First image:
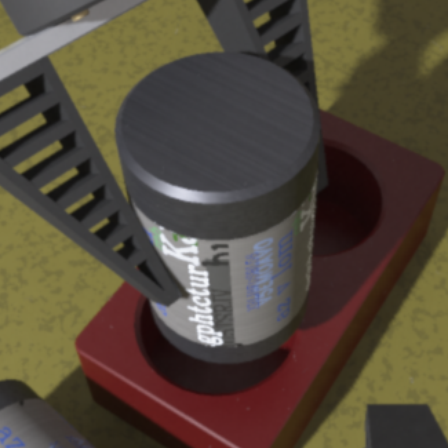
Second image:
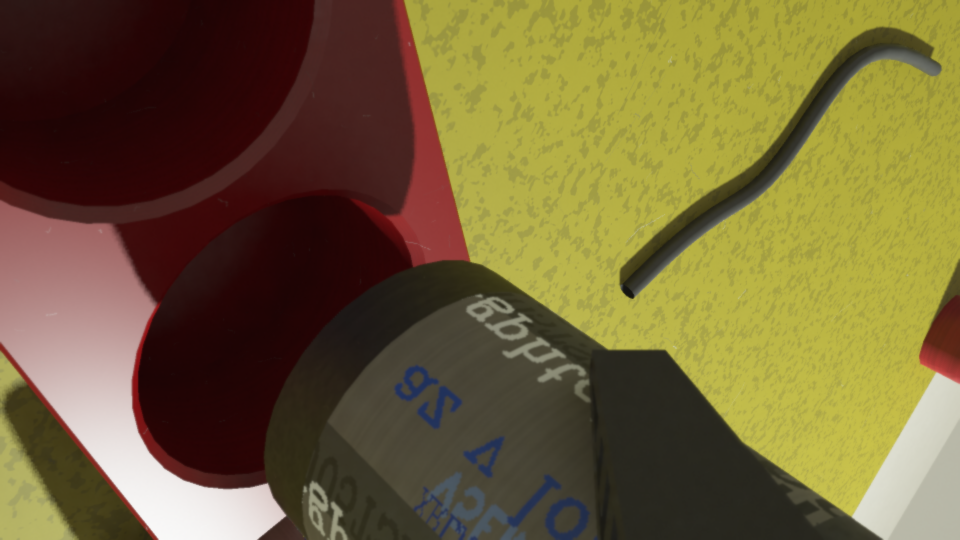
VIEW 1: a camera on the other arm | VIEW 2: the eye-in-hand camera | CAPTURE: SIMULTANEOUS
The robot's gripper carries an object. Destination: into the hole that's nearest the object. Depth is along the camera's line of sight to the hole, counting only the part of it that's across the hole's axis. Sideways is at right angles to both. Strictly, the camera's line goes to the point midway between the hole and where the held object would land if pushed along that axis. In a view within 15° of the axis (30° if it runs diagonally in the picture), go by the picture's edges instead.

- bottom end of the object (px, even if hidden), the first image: (230, 295)
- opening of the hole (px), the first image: (219, 317)
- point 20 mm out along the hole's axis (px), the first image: (217, 290)
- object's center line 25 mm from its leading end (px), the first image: (227, 256)
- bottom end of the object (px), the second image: (398, 394)
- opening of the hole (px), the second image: (296, 345)
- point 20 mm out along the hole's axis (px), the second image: (355, 398)
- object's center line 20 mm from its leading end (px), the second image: (468, 458)
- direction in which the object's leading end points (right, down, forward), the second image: [-0.64, -0.45, 0.62]
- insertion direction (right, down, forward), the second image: [-0.66, -0.43, 0.62]
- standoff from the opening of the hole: 24 mm
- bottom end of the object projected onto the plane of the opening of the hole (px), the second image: (324, 331)
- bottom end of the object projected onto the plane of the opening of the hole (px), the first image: (230, 327)

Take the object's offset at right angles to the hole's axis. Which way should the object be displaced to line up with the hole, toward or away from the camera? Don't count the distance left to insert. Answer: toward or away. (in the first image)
away

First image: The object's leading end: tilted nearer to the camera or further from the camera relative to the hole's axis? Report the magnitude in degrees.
nearer, 1°

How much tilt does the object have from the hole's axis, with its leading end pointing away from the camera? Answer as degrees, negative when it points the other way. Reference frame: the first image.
-1

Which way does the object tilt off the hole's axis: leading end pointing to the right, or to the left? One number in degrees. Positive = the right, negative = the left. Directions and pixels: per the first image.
1

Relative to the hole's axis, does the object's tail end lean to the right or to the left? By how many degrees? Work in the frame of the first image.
left, 1°
